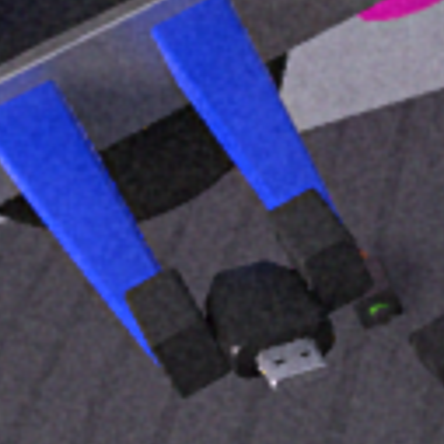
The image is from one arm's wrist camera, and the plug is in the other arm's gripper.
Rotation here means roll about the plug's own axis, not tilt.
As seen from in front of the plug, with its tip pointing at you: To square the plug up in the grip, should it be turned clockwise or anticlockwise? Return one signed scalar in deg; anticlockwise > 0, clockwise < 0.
16

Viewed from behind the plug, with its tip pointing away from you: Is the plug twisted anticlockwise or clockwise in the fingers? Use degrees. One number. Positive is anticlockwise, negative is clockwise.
16

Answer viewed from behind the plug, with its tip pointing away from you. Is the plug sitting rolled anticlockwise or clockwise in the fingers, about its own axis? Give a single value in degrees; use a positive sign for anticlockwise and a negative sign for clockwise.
16

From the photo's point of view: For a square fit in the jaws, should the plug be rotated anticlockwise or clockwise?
anticlockwise
